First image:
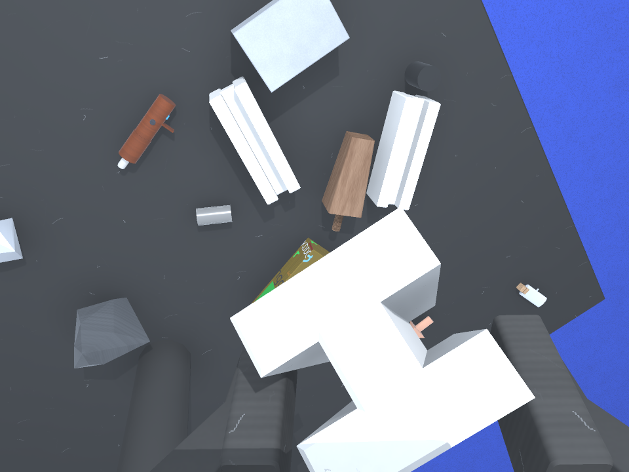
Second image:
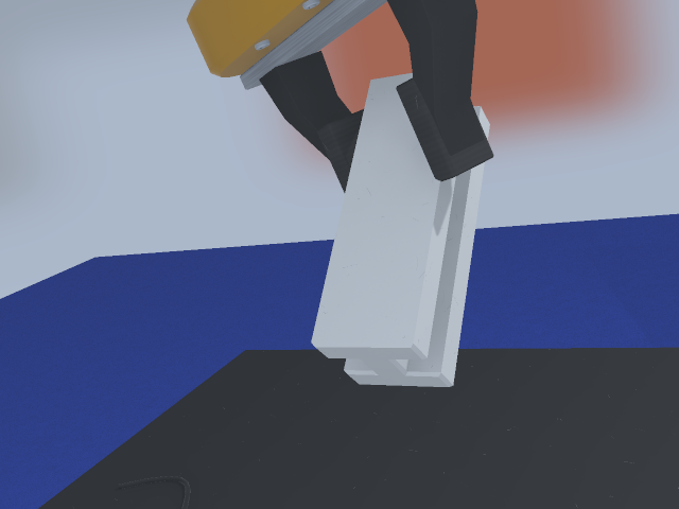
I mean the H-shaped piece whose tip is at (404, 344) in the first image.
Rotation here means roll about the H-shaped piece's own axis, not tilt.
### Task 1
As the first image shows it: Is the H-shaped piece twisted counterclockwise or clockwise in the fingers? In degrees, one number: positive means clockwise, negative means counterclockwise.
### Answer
-30
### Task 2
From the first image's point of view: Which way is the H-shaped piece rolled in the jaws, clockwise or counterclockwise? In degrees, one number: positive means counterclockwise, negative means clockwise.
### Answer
+30
